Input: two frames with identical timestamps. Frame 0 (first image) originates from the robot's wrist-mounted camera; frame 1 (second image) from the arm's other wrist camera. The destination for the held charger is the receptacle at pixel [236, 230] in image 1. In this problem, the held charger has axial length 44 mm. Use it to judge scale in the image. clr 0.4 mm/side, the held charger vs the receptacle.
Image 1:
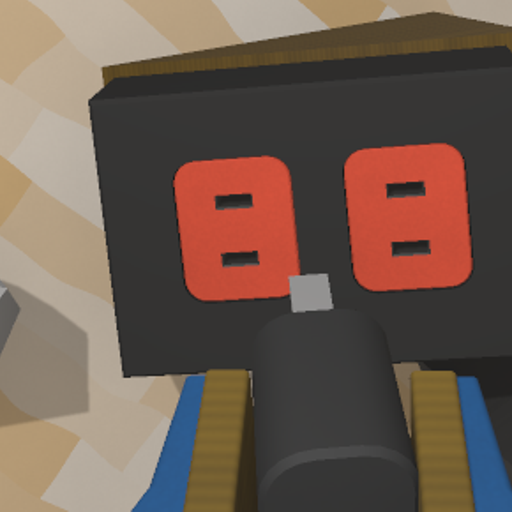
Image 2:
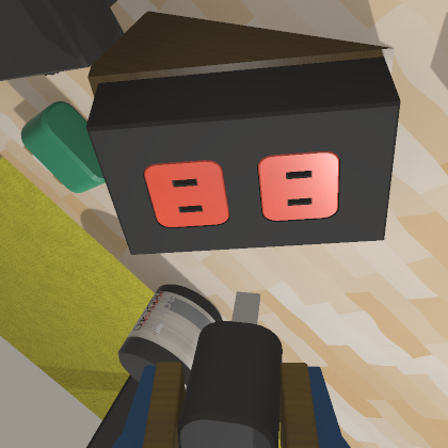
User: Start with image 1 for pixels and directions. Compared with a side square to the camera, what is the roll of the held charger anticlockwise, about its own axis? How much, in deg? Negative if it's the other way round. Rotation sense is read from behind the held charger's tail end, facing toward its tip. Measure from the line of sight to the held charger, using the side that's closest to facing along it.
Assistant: -5
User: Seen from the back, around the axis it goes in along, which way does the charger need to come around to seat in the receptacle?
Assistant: Counterclockwise
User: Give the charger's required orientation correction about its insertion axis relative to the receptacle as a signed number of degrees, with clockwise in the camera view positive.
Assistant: -4°
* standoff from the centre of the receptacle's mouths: 41.6 mm
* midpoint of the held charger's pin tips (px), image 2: (248, 311)
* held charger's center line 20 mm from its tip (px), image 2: (240, 372)
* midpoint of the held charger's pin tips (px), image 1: (309, 308)
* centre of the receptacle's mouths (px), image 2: (299, 188)
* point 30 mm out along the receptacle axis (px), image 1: (215, 294)
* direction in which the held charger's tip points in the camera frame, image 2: [0.18, -0.45, 0.87]
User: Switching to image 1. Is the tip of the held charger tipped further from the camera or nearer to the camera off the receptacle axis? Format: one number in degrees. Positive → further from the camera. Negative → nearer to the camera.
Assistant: -12
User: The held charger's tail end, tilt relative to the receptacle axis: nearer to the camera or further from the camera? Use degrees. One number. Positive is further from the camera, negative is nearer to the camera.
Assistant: +12
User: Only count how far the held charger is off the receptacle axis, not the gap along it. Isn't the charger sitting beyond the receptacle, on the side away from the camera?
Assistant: No
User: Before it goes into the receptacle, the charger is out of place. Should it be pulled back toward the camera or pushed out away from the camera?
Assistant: Pushed out
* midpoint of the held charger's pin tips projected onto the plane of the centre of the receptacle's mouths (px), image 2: (244, 196)
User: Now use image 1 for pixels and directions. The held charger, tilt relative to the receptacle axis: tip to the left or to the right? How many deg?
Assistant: 11° left
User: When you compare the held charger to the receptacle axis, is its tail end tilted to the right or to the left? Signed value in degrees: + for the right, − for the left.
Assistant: +11
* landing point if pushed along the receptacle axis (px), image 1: (319, 216)
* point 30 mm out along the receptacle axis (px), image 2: (309, 267)
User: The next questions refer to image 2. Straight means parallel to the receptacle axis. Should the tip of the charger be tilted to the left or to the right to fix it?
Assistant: The tip should be tilted to the left.
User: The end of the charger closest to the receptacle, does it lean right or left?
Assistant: It leans right.
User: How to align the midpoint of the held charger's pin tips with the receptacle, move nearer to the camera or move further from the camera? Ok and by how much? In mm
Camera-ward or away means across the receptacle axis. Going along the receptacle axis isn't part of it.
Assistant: 1.8 mm nearer
